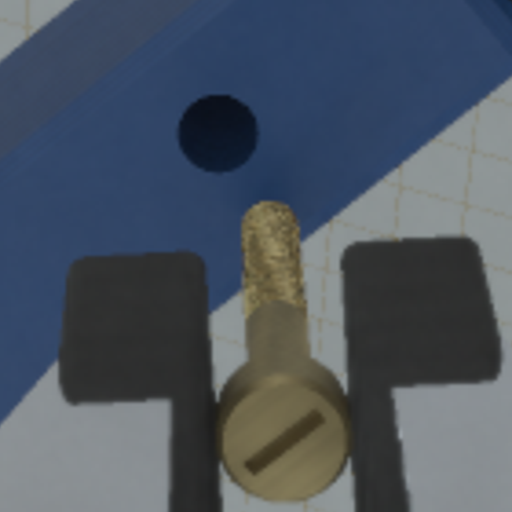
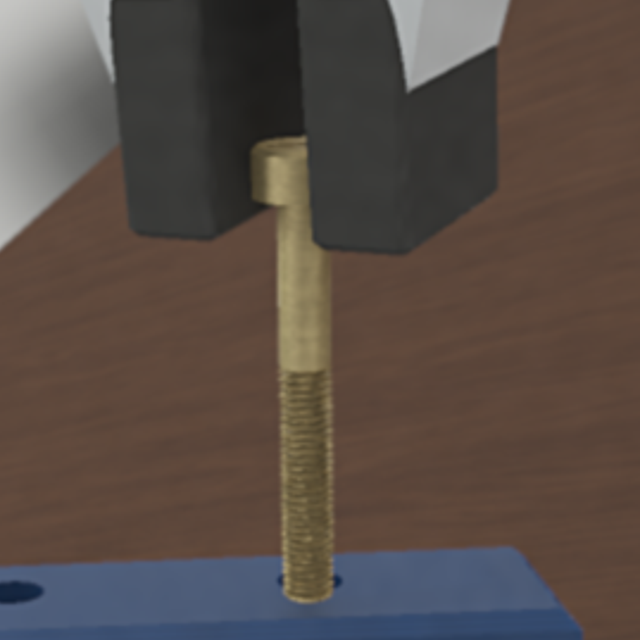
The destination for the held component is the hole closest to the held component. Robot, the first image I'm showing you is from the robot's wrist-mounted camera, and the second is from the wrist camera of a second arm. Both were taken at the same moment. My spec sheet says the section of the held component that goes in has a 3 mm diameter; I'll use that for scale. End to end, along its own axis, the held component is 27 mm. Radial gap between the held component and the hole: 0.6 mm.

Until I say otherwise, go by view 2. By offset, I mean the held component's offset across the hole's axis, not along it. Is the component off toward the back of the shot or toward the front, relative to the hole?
Toward the front

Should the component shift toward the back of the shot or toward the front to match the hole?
Toward the back

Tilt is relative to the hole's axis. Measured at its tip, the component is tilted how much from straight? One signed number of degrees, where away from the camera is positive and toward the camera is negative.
+2°

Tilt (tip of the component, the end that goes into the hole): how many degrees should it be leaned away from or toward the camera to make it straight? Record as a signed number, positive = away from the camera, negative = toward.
-2°

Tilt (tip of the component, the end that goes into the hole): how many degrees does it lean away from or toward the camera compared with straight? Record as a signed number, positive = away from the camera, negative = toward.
2°
